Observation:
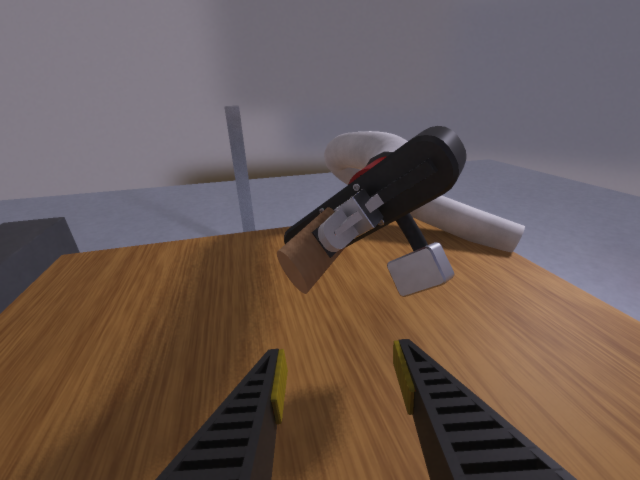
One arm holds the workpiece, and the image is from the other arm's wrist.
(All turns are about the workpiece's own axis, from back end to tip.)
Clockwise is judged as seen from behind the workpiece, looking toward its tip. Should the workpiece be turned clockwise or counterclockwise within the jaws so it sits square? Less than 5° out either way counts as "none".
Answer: Clockwise
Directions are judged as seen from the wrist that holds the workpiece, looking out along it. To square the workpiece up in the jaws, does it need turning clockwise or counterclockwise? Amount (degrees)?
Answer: 9° clockwise
